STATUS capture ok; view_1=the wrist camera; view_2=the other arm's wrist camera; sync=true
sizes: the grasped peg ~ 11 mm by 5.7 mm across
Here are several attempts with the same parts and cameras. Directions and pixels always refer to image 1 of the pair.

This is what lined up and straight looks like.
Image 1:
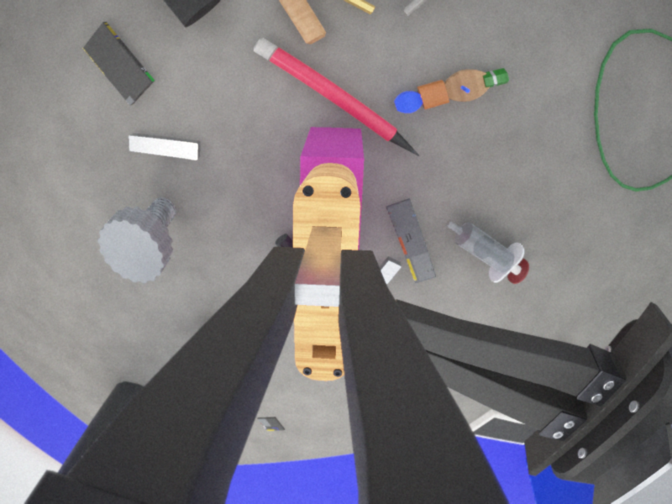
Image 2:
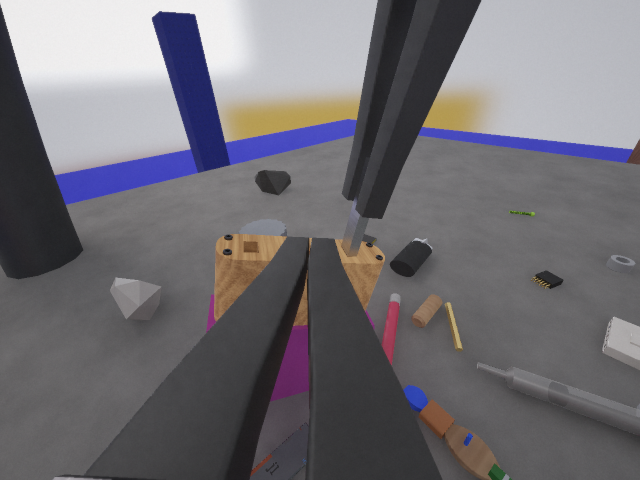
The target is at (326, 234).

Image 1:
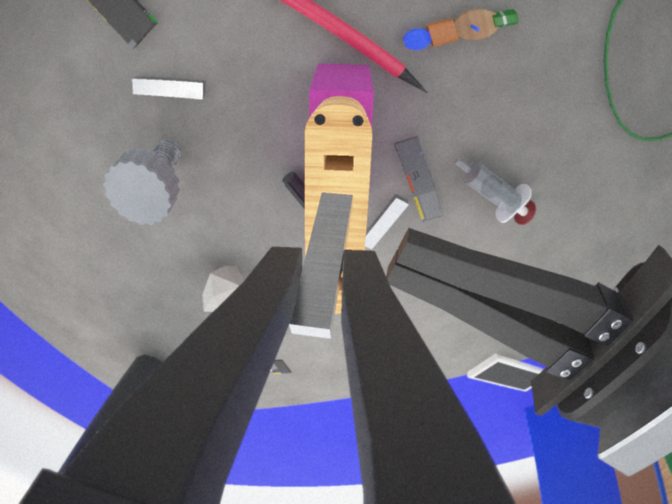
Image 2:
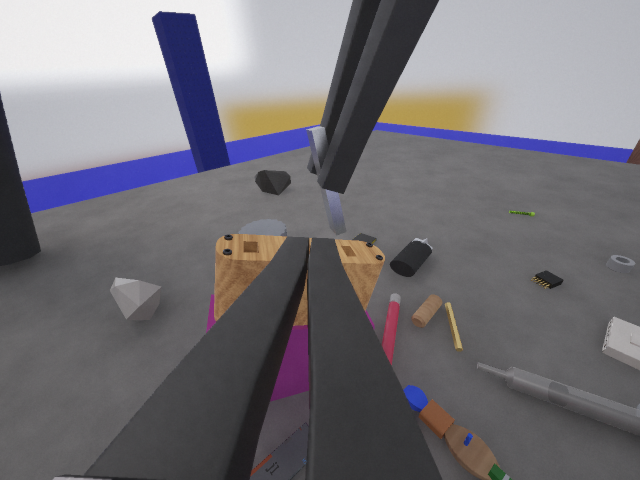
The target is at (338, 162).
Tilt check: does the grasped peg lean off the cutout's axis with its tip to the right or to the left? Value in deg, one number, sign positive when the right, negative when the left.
5
